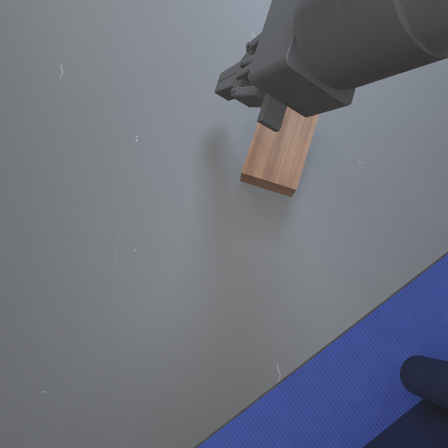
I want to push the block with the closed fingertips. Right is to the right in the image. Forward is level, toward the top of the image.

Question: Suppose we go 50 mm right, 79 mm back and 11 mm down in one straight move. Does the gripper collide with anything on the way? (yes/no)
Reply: yes
